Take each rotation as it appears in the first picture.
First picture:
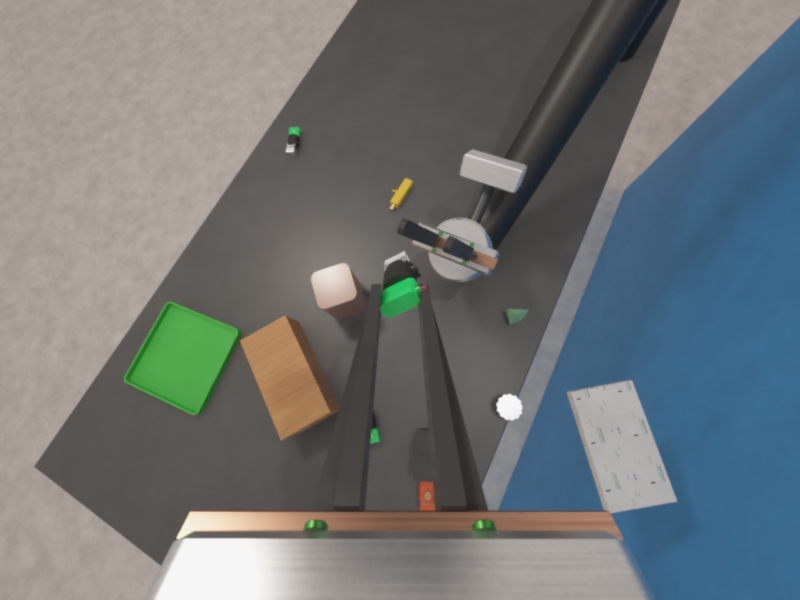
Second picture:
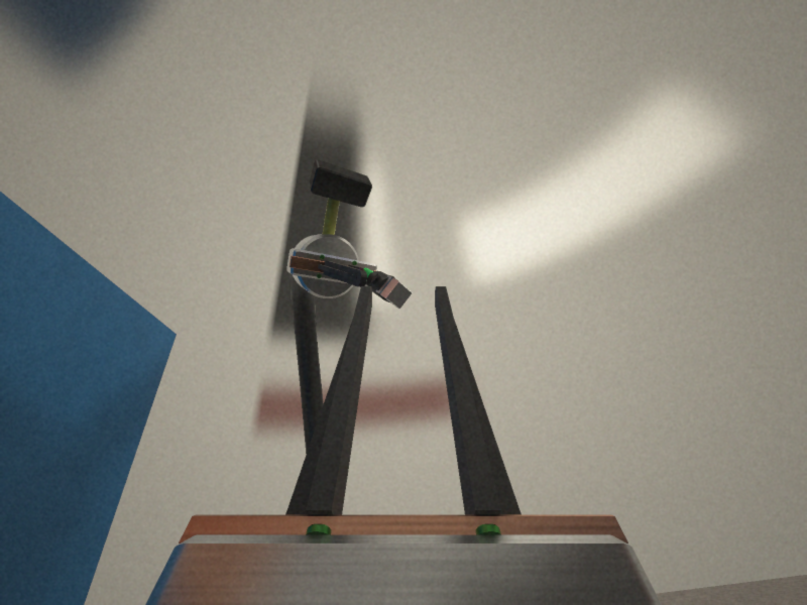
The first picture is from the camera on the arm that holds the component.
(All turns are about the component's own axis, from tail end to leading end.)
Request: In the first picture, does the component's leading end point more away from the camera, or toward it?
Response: Away
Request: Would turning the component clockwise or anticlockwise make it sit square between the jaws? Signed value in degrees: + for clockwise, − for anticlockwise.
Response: 28
